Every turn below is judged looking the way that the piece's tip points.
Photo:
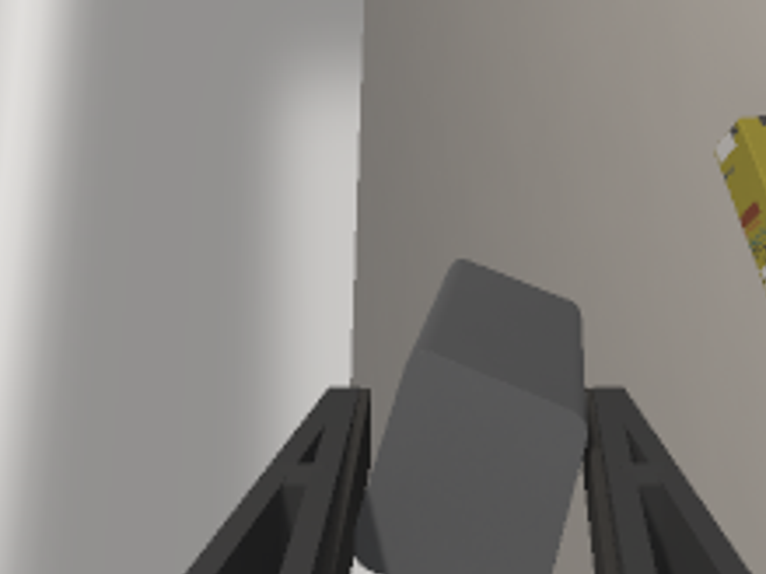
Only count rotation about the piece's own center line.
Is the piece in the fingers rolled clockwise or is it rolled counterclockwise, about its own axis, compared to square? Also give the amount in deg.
clockwise, 18°
